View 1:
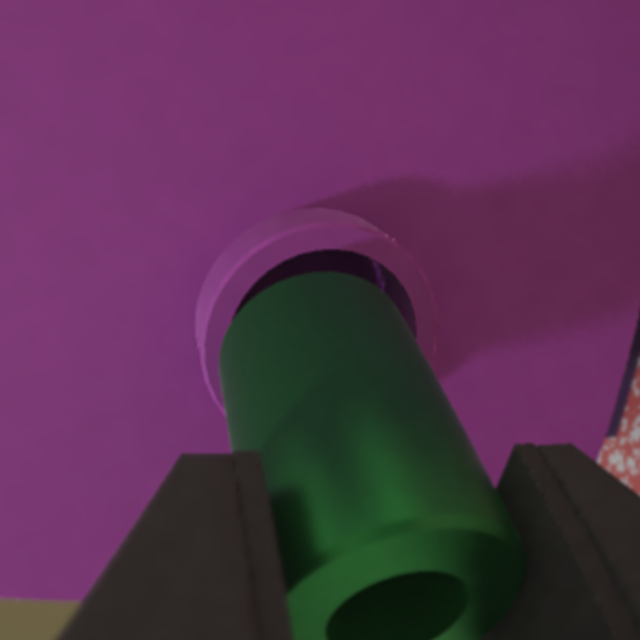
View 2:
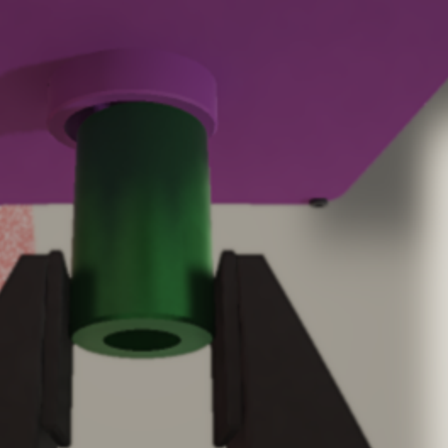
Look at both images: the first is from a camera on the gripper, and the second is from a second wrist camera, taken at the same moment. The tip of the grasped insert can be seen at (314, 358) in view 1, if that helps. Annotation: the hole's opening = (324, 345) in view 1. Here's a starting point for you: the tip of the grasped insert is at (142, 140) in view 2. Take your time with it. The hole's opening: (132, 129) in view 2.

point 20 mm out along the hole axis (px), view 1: (385, 445)
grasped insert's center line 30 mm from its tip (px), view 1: (395, 609)
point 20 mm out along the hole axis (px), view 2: (131, 259)
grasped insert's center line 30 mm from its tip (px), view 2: (142, 335)
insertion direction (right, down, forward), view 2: [0.00, -0.99, 0.14]
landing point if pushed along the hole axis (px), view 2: (142, 127)
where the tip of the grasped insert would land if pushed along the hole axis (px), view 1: (310, 350)
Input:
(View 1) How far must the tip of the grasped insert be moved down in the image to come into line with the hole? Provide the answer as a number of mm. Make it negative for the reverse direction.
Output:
-0.5
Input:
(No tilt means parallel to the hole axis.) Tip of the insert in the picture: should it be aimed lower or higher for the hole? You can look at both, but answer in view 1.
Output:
lower
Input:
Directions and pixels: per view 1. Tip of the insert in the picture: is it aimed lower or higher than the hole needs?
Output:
higher
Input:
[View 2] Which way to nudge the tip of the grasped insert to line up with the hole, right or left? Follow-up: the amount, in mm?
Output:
left, 1.5 mm
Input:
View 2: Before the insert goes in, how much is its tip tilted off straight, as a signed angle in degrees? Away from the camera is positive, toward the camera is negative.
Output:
+11°
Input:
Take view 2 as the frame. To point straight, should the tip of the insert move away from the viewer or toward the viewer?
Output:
toward
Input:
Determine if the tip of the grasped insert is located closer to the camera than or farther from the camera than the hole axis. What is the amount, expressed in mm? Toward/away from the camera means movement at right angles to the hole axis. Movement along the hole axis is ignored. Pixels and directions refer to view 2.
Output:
closer, 0.6 mm
